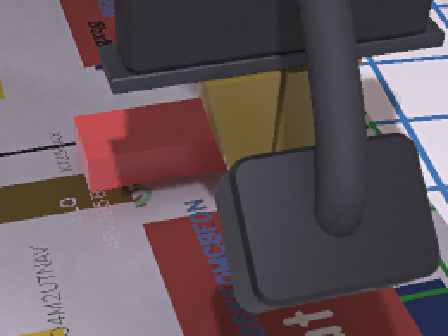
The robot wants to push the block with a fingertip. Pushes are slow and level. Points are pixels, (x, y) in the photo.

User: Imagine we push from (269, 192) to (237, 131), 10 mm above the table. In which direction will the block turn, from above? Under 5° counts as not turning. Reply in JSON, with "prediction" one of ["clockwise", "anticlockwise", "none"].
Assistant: {"prediction": "anticlockwise"}
